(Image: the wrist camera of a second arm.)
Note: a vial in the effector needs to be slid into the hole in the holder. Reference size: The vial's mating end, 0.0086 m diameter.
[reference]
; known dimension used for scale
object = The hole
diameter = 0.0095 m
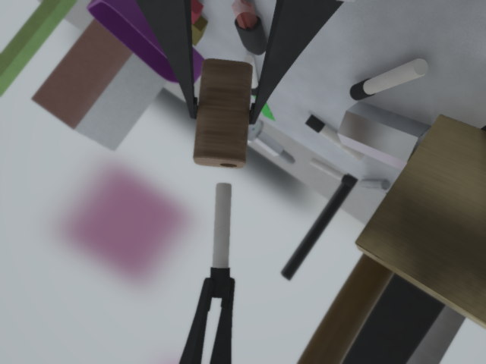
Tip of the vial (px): x=223, y=183
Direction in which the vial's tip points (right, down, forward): [0.03, -0.99, 0.16]
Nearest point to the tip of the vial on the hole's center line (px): x=227, y=183
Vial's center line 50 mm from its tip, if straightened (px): x=216, y=278
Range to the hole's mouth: 19.7 cm
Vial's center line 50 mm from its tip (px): x=219, y=278

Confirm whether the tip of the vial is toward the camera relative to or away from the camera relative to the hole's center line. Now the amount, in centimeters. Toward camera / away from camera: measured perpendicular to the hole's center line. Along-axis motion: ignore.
Hard to tell from this view: somewhere between 0.80 cm toward and 0.50 cm away. I'd look again from closer, or from another side.
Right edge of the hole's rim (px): x=237, y=166
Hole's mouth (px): x=228, y=165

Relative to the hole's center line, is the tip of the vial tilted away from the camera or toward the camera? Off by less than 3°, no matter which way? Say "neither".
neither
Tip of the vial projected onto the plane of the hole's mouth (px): x=225, y=165
